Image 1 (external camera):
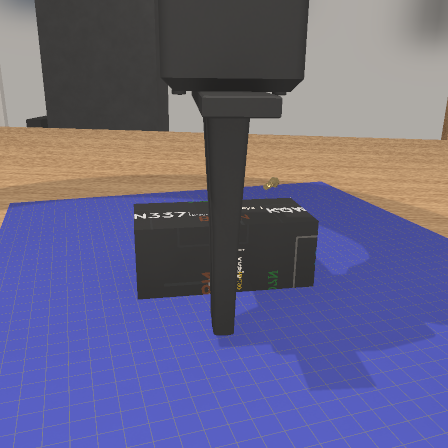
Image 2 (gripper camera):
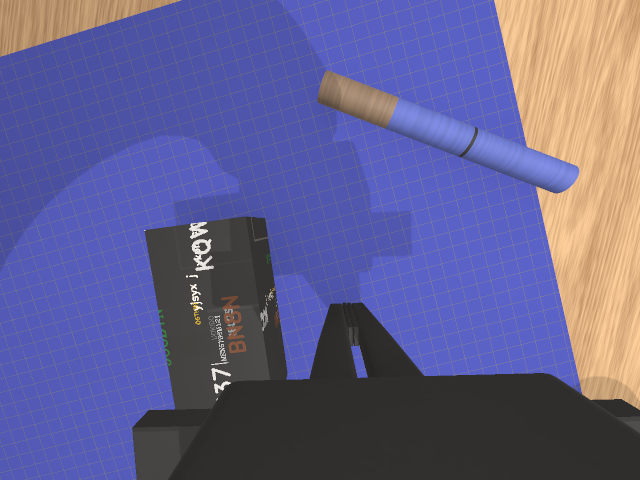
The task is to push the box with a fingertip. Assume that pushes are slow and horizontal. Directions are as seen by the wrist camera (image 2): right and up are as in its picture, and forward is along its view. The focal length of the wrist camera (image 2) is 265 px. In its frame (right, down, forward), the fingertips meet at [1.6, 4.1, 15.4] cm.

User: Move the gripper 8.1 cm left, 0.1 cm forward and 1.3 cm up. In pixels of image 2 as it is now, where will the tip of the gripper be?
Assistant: [207, 287]

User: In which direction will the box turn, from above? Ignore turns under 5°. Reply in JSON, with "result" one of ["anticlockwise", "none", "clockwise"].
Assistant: {"result": "anticlockwise"}
